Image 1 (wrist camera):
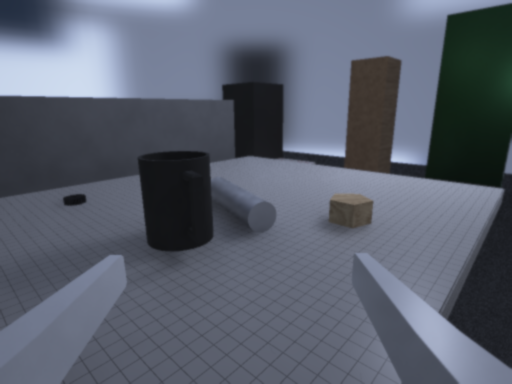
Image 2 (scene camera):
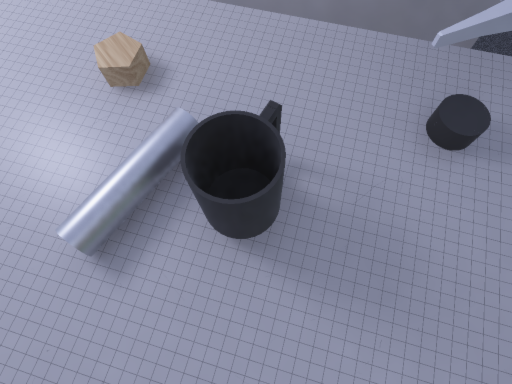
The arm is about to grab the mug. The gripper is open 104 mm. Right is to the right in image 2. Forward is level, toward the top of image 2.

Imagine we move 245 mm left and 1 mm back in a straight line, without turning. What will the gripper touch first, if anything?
Nothing
